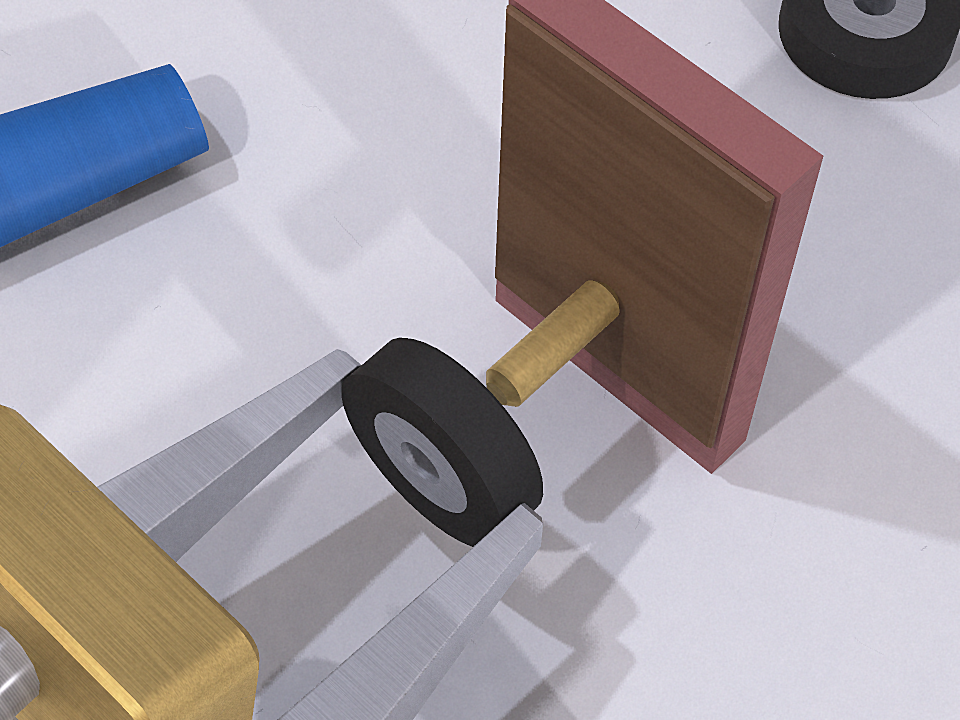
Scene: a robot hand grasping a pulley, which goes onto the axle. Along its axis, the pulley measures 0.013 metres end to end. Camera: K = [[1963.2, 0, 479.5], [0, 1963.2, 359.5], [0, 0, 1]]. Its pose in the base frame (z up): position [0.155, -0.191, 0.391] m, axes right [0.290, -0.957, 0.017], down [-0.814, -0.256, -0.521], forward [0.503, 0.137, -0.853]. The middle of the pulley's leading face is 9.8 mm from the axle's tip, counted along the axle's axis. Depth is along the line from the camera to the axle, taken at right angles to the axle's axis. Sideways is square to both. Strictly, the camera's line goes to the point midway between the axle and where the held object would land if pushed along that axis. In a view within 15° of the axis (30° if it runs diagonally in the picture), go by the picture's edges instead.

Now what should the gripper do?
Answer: It's lined up and straight, so guide it straight on.
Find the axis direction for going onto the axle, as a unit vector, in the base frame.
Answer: [0.89, -0.45, 0.00]
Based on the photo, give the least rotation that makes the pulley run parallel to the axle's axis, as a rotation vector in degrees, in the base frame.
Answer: [0, 0, 0]
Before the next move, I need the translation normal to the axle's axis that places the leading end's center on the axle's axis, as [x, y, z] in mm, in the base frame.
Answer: [0.0, 0.0, 0.0]
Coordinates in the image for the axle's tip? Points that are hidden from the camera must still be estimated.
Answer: [496, 393]
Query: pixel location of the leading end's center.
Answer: [464, 423]
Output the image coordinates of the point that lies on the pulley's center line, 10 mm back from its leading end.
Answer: [429, 454]
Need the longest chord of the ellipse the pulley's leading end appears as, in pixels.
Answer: 222 px
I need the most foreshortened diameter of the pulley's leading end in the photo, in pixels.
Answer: 81 px
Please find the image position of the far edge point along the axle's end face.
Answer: [492, 397]
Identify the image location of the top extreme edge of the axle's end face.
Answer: [487, 383]
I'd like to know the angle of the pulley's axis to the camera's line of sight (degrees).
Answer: 69°
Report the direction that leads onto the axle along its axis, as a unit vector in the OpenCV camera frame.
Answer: [0.69, -0.61, 0.39]
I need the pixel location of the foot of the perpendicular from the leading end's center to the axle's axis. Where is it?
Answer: [464, 423]
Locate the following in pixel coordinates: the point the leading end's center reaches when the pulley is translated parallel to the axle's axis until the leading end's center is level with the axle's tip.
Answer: [496, 393]
